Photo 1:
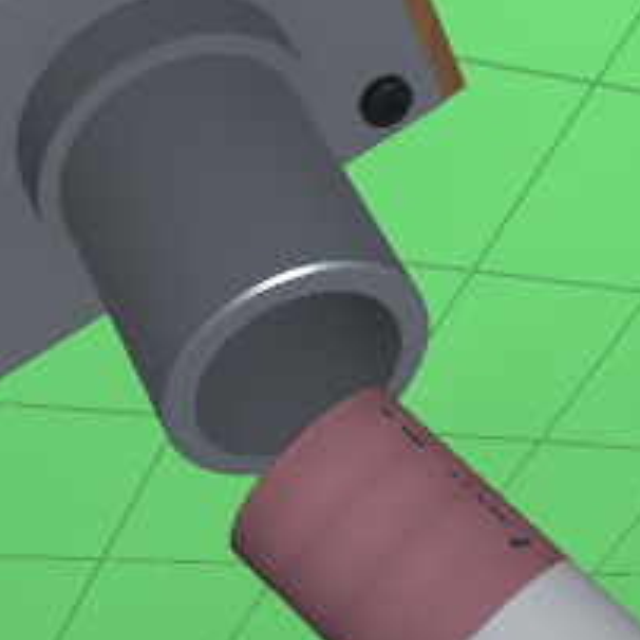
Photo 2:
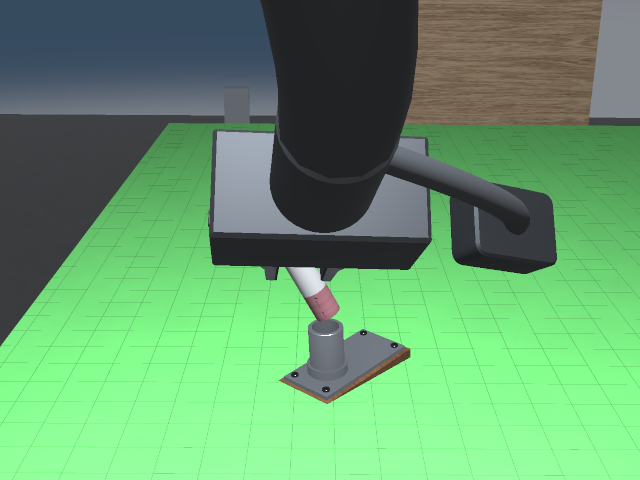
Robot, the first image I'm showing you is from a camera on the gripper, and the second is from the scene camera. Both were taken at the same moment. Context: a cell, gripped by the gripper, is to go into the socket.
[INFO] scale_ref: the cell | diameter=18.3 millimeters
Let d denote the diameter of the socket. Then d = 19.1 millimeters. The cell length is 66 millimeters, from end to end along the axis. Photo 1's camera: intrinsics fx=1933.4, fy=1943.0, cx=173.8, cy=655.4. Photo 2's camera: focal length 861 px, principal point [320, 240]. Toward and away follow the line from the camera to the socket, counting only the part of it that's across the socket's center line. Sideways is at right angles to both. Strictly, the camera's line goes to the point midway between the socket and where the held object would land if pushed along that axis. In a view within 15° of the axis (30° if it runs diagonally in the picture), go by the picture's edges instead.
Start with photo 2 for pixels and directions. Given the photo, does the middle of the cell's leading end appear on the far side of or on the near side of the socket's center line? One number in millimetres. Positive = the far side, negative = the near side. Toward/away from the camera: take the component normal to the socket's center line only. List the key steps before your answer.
Photo 2: leading end at [328, 313], socket at [325, 326]
Photo 1: leading end at [306, 469], socket at [298, 377]
Let g be the gap along the axis, d the offset away from photo 2's camera, and s the offset to the right in photo 2
s ≈ 2.4 mm
In photo 2 it looks 8.9 mm out along the axis: 0.87 g + 0.49 d = 8.9
In photo 1 it looks -3.1 mm across the axis (right is positive): -0.69 d - 0.72 s = -3.1
Solving: g = 9.1 mm, d = 2.0 mm
So: 2.0

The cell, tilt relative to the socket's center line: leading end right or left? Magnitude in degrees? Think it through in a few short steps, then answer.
Leading end at [328, 313]
30 mm back along its center line: [307, 278]
If it were straight, that would be at [326, 274]
The difference has a component of 18.9 px left
At about 1.47 px/mm, that's 18.9 / 1.47 = 12.9 mm
Its tail end leans asin(12.9 / 30) = 25° that way, so its leading end points right
So: right, 25 deg
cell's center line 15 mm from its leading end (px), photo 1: [435, 591]
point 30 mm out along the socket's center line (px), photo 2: [323, 287]
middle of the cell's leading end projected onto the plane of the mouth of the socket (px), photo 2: [328, 324]
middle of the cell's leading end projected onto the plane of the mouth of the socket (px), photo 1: [266, 392]

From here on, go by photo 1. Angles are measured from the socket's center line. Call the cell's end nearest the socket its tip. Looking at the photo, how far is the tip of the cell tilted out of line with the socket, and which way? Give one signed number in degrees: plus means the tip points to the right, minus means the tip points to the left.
-18°

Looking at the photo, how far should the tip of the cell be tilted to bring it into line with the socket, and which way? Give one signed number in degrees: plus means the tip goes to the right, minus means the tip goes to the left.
18°

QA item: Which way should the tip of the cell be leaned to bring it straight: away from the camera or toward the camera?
The tip should be leaned 18° away from the camera.

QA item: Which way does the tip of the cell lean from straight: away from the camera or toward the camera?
The tip leans 18° toward the camera.
